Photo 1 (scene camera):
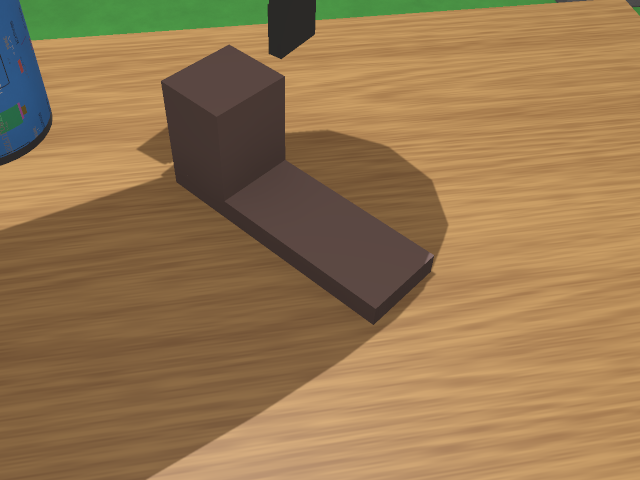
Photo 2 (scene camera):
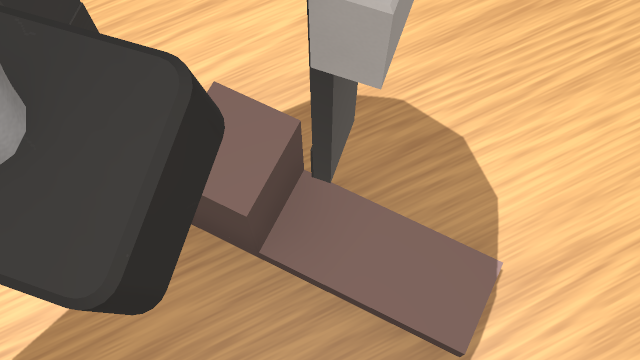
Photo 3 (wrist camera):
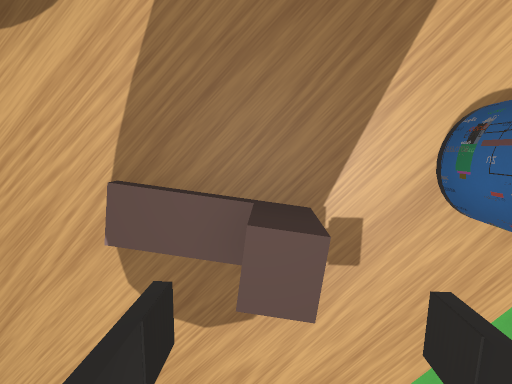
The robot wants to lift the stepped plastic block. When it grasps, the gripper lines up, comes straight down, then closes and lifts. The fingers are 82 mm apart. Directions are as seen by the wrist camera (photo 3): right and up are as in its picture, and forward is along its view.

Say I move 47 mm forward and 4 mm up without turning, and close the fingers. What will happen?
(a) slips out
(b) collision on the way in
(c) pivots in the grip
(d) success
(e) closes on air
d

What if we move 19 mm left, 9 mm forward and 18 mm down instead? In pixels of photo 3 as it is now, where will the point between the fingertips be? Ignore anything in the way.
(241, 355)

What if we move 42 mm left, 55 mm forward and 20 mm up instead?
(201, 233)
